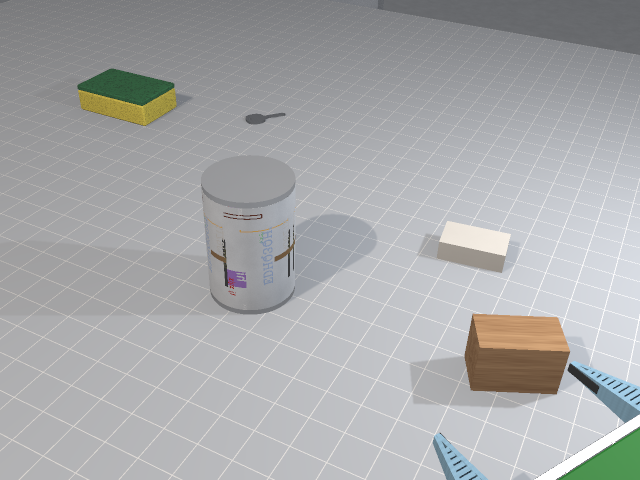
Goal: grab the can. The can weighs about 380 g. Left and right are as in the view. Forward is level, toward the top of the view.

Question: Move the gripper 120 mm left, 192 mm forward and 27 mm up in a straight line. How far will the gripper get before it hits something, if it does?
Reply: All the way
